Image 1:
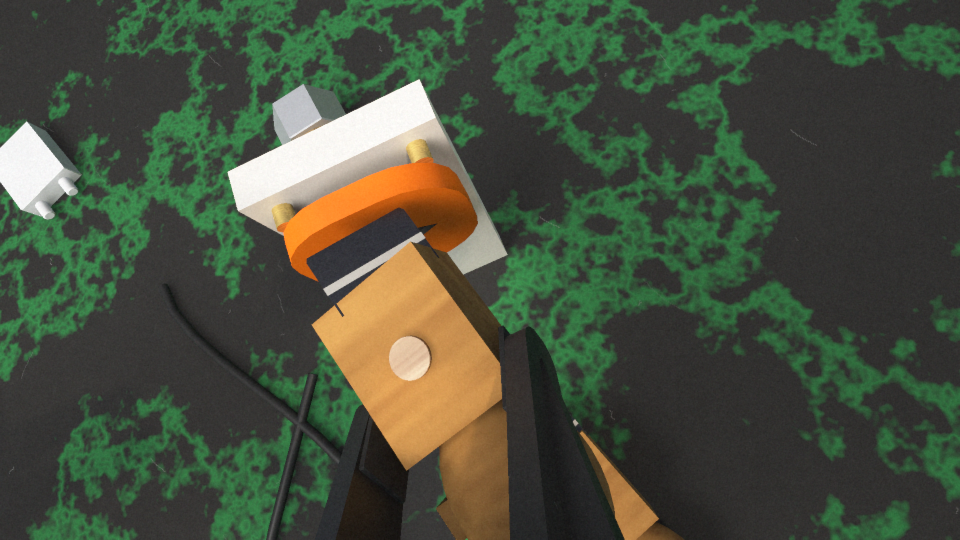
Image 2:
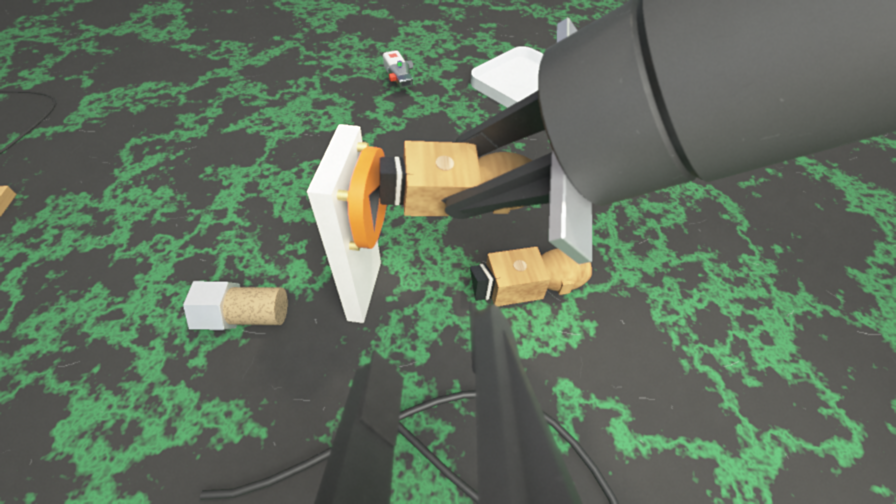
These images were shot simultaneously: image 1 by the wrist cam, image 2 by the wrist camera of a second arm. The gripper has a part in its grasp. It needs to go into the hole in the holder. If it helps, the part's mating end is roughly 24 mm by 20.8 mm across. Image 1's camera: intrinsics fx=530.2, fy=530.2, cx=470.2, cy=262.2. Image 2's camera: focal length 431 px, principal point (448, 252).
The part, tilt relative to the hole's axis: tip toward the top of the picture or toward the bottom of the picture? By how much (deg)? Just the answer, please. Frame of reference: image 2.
6° down
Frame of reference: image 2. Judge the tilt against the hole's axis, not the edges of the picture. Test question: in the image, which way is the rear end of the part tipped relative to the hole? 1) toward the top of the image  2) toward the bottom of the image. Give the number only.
1
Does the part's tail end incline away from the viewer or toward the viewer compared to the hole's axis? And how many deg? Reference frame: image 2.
14° away
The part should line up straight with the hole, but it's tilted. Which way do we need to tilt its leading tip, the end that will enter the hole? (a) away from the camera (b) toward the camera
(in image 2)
a
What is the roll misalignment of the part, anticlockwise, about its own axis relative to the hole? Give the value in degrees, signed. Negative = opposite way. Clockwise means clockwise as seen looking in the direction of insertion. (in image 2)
+8
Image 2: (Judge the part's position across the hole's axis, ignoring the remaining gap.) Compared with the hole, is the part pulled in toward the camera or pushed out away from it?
Pulled in
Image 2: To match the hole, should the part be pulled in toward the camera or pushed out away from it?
Pushed out
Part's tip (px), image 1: (355, 244)
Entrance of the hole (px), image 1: (382, 248)
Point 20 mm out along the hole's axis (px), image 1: (406, 318)
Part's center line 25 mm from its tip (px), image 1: (417, 333)
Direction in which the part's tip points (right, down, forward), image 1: [-0.59, -0.78, 0.22]
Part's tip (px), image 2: (379, 178)
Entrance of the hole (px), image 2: (375, 203)
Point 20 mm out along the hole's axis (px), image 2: (413, 208)
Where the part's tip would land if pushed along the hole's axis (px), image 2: (370, 177)
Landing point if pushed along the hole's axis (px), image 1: (349, 227)
